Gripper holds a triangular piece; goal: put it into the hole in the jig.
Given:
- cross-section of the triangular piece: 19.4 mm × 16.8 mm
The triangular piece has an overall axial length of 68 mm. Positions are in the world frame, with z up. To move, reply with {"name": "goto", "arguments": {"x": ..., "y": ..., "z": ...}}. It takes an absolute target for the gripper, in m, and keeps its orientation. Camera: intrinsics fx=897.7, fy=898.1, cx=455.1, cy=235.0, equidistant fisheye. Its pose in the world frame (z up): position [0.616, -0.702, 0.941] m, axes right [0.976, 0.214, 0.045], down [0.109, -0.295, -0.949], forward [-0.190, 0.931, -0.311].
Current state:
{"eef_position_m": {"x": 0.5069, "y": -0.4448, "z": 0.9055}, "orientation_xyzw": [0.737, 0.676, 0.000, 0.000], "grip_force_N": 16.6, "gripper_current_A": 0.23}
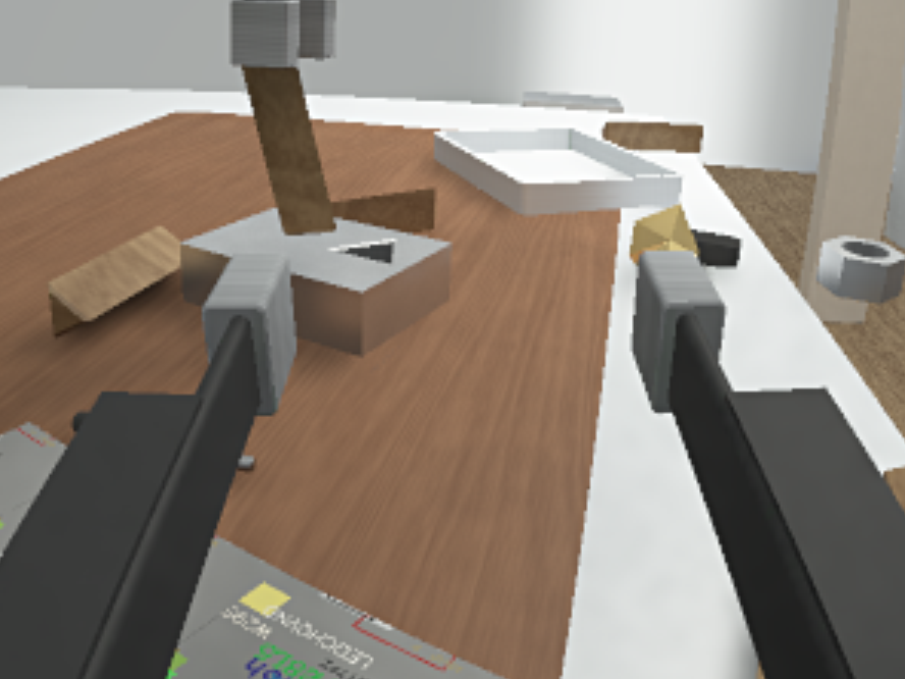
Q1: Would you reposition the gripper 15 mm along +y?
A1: {"name": "goto", "arguments": {"x": 0.5069, "y": -0.4298, "z": 0.9055}}
